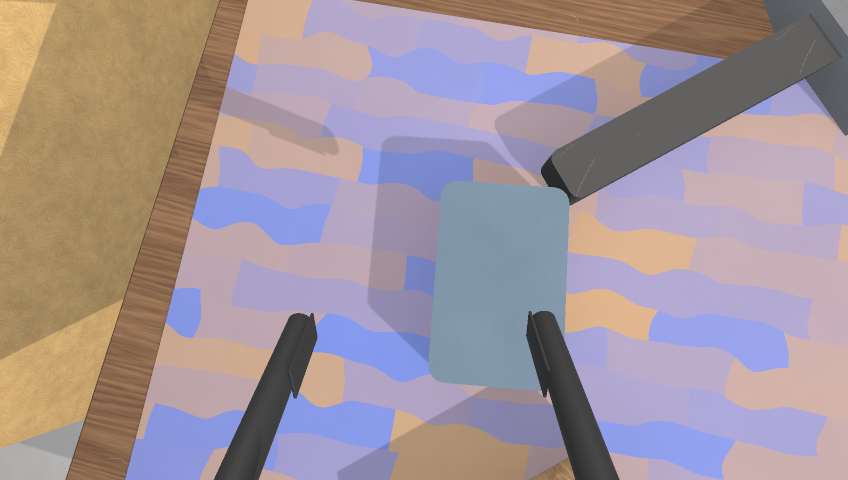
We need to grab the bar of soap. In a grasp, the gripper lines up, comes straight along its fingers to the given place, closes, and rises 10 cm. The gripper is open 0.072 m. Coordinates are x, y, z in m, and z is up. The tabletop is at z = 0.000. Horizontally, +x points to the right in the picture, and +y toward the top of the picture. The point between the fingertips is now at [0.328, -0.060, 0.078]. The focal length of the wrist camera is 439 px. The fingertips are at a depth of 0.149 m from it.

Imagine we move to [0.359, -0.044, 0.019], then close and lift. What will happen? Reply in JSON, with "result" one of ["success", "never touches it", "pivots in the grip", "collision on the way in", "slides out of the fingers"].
{"result": "success"}
